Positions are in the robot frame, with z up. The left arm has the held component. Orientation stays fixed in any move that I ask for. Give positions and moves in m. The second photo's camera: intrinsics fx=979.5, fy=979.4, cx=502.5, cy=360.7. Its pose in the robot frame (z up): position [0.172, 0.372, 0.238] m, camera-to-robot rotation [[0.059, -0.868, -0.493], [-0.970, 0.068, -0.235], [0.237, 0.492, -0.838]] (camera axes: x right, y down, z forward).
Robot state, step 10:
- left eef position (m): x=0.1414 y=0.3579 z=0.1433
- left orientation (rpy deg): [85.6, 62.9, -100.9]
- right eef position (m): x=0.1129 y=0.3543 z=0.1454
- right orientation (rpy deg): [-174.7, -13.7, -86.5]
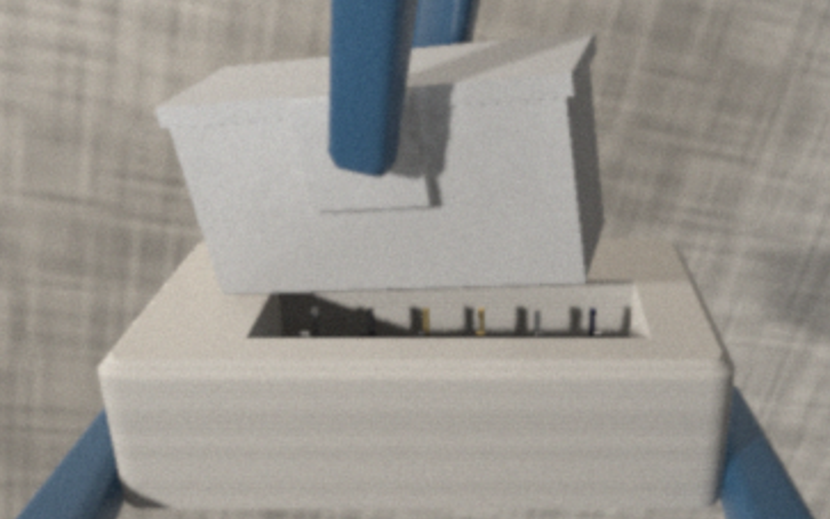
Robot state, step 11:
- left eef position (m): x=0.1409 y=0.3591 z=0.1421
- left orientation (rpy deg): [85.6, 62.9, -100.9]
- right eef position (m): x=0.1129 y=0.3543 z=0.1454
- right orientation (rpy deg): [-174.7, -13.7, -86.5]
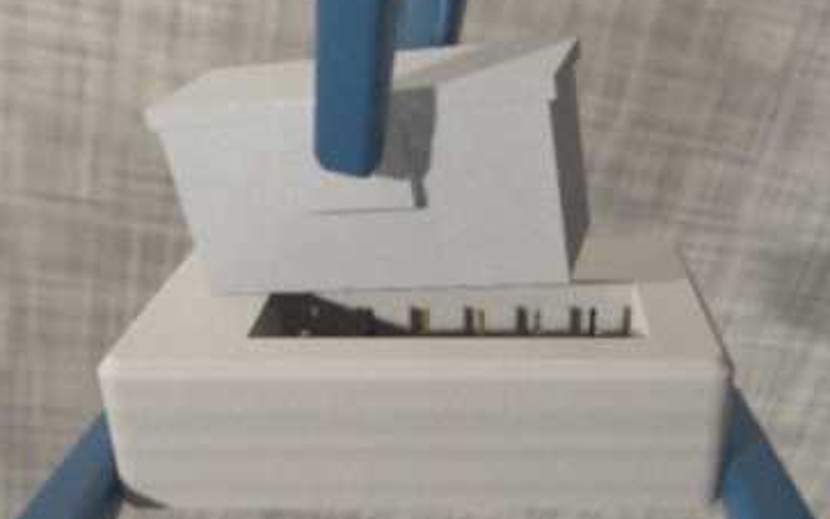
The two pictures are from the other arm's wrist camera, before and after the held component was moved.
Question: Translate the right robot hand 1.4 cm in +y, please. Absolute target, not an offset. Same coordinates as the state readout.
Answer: x=0.1129 y=0.3683 z=0.1454
